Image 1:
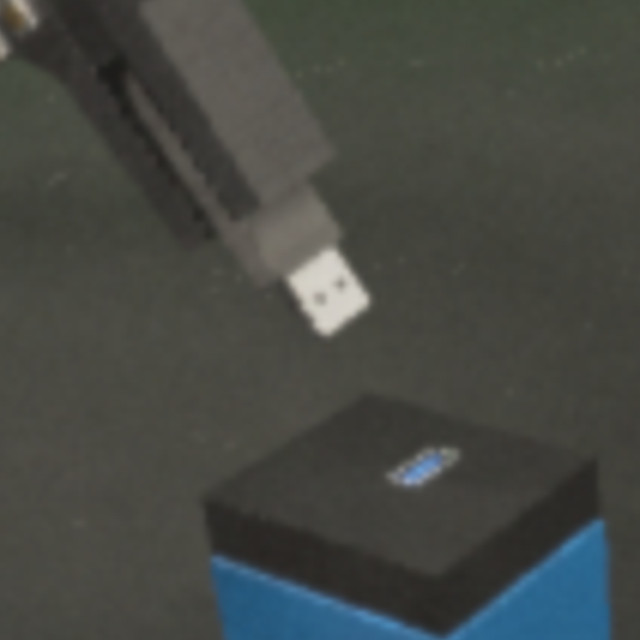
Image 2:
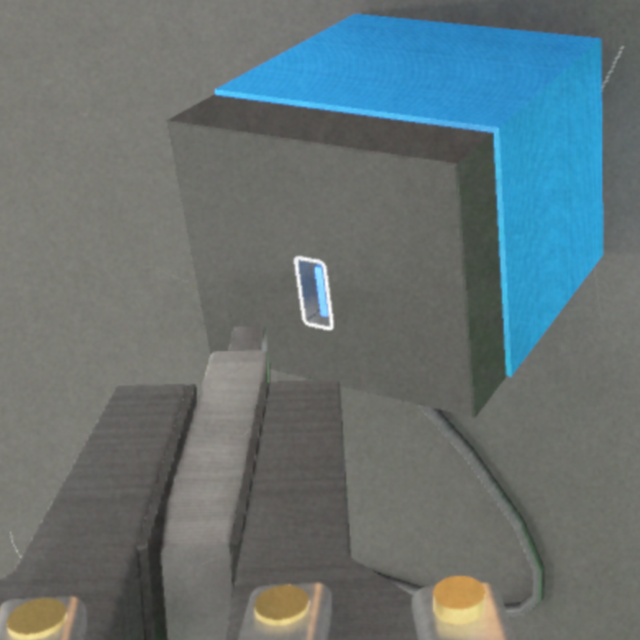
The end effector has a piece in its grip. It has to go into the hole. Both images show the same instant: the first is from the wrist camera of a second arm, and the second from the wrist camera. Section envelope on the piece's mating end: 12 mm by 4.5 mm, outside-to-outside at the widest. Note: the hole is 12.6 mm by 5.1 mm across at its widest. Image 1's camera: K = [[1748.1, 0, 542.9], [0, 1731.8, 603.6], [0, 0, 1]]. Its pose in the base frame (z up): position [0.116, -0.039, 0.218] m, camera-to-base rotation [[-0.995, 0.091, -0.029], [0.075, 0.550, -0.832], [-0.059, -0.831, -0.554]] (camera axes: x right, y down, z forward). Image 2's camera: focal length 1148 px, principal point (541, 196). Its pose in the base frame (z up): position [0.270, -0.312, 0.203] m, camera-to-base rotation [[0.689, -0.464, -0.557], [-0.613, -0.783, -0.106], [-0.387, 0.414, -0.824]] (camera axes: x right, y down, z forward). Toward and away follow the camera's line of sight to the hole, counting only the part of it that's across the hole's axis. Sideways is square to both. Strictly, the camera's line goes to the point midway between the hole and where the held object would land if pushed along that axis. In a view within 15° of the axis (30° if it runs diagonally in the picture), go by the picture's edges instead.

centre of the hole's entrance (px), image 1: (424, 466)
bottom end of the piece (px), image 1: (342, 322)
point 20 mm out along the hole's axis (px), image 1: (413, 368)
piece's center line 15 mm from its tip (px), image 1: (293, 249)
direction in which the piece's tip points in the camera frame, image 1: [0.53, 0.80, 0.29]
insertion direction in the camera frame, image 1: [0.06, 0.83, 0.55]
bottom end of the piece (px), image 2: (251, 363)
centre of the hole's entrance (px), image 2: (314, 293)
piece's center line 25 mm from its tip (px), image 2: (231, 456)
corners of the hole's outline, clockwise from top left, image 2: (297, 258), (322, 263), (331, 327), (306, 322)
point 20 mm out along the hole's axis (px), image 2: (244, 355)
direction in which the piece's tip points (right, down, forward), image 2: [-0.14, -0.32, 0.94]
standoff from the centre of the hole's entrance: 29.5 mm
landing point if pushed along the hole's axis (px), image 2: (357, 268)
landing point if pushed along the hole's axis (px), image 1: (362, 469)

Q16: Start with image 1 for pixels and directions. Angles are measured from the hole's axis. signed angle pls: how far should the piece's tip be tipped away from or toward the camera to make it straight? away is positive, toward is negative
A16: +17.2°

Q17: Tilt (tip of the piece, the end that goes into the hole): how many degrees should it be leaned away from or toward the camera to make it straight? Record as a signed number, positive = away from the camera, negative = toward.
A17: 17.2°

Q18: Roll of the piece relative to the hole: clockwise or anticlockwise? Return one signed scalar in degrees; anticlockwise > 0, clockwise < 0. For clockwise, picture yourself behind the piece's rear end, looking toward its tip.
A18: -3.2

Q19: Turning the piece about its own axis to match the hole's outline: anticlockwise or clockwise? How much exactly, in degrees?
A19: 3.2 degrees anticlockwise

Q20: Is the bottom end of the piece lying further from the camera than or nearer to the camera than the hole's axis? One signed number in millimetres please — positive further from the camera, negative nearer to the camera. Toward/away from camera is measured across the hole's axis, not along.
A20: 1.5

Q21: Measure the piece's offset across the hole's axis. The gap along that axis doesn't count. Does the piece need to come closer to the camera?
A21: Yes.

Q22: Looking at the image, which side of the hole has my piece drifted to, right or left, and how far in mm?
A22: Left, 11.3 mm
